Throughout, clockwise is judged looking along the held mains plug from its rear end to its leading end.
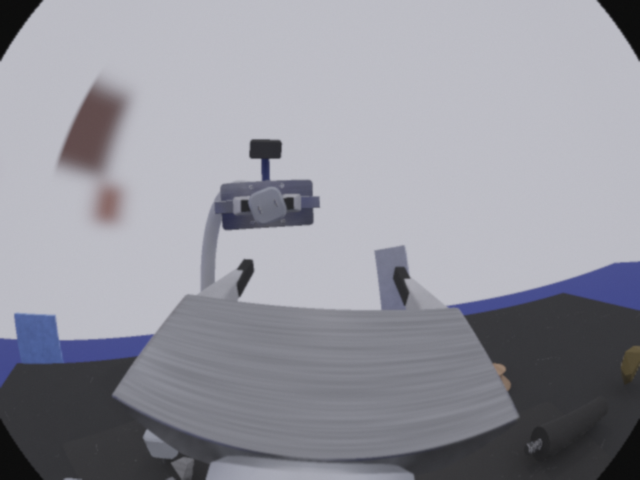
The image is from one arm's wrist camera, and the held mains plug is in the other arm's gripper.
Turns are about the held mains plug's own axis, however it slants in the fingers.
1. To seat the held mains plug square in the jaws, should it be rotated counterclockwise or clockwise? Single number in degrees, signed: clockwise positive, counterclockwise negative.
-19
